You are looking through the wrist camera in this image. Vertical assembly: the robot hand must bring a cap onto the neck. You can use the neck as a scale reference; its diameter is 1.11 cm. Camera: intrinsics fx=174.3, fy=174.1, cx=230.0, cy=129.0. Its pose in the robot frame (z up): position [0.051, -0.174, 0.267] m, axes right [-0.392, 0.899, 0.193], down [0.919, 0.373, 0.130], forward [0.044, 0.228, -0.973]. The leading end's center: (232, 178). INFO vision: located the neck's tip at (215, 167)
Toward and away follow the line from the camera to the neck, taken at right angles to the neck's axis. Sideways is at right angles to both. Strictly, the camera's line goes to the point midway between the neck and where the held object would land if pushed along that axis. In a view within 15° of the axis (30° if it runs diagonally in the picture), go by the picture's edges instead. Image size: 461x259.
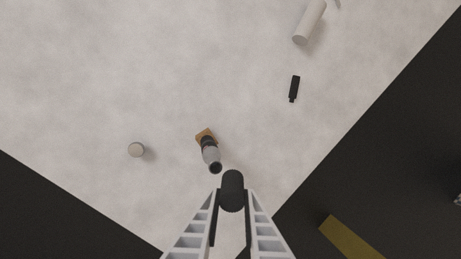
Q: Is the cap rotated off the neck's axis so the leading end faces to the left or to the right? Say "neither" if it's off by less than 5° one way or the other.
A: right
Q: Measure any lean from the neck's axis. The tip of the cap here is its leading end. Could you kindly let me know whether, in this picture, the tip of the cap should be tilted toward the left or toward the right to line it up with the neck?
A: The tip should be tilted toward the left.
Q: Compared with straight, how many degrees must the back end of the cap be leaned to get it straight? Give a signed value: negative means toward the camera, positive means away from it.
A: -8°
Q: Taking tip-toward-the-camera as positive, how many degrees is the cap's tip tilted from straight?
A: 8 degrees
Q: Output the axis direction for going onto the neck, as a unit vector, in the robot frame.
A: [0.00, 0.00, -1.00]
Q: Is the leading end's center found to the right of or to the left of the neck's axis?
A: right
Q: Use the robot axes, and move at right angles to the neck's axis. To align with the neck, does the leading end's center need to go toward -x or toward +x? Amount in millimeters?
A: 0 mm
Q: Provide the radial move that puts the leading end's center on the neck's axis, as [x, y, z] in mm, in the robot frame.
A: [-0.3, -12.9, 0.0]
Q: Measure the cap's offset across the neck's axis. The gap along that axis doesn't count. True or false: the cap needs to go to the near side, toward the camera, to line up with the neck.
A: True
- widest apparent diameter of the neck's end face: 14 px
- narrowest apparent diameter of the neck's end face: 13 px
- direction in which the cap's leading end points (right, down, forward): [0.04, -0.35, 0.93]
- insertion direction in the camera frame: [-0.19, -0.13, 0.97]
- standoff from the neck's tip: 10 mm
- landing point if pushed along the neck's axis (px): (230, 173)
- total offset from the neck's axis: 13 mm
